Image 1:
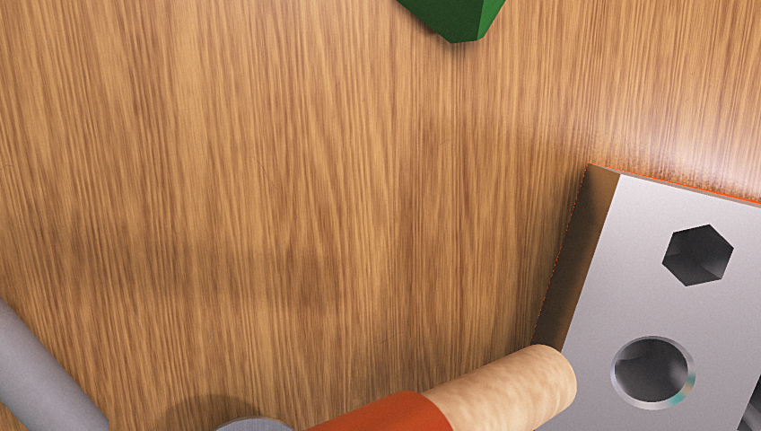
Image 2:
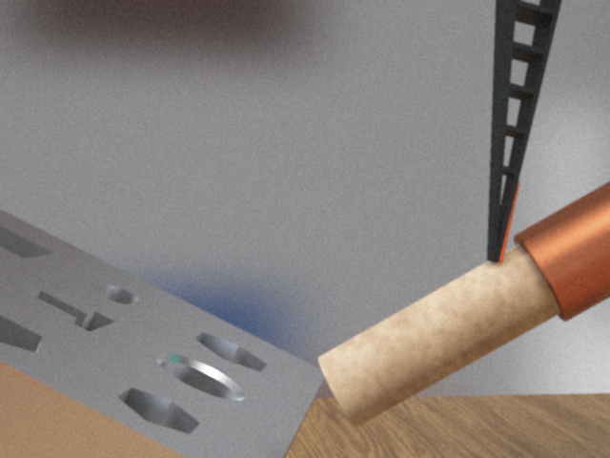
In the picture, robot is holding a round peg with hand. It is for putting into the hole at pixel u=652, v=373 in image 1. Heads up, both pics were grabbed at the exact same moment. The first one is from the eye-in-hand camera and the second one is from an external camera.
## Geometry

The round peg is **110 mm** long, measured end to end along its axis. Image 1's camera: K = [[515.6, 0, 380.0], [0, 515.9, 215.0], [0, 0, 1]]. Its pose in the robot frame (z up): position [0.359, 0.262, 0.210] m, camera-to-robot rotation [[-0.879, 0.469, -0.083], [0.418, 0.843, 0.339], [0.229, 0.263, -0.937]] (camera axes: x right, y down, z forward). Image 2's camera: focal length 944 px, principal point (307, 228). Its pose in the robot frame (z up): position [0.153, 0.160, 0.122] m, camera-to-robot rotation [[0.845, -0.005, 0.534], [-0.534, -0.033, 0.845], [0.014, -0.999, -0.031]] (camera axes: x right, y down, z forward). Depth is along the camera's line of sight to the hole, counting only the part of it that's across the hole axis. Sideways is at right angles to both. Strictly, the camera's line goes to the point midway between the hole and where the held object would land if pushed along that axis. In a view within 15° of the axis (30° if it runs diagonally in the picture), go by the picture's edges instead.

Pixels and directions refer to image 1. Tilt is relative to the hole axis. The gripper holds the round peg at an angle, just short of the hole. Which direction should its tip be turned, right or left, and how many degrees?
Left, 27.6 degrees
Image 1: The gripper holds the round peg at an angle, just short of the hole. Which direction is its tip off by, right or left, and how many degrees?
Right, 27.6 degrees
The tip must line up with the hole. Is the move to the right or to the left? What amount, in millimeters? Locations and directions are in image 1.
36.1 mm right
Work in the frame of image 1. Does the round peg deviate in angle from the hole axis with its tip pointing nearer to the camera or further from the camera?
Further
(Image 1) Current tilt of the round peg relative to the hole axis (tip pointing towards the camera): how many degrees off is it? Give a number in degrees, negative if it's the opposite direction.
-21.5
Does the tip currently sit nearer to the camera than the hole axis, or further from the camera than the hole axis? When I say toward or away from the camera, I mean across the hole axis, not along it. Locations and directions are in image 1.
Nearer
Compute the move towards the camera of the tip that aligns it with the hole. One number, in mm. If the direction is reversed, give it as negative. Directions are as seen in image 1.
-18.9
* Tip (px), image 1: (544, 377)
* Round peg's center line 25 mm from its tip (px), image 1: (508, 397)
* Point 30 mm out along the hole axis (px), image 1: (682, 416)
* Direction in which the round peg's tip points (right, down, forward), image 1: [0.71, -0.04, 0.71]
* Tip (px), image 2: (338, 391)
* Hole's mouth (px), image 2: (201, 376)
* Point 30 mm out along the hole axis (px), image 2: (242, 288)
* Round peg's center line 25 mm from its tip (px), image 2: (407, 352)
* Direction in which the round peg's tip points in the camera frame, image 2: [-0.86, 0.50, 0.07]
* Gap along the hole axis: 12.8 mm
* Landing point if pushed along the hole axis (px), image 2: (320, 428)
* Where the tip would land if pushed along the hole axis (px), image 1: (540, 362)
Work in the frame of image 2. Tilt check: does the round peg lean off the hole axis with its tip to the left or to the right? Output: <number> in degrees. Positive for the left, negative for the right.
+34.5
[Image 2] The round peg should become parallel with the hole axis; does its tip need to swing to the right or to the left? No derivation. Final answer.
Right
